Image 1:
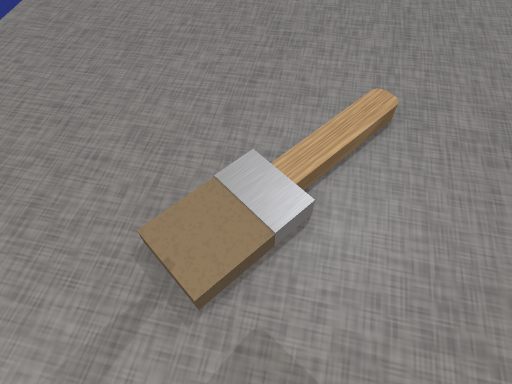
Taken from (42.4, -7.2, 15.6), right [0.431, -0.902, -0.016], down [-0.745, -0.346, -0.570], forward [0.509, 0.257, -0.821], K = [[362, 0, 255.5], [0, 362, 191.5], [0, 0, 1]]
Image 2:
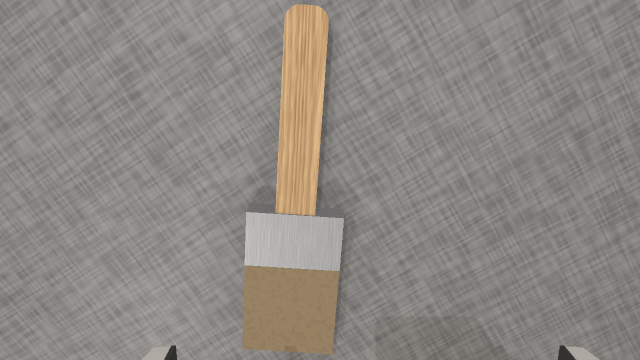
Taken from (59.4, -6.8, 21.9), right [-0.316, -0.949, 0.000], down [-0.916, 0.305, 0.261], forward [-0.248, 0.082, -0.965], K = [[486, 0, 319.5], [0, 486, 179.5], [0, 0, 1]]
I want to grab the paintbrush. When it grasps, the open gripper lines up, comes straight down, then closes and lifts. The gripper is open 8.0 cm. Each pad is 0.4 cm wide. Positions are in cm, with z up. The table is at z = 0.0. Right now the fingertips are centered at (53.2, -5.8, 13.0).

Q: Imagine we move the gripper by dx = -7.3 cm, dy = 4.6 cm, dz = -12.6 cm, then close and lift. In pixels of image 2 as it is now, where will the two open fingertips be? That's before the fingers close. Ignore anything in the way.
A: (219, 347) and (378, 347)

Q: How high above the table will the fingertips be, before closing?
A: 0.5 cm

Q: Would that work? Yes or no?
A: No

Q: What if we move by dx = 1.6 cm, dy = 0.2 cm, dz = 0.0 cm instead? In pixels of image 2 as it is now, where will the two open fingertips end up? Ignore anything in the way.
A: (136, 289) and (533, 289)
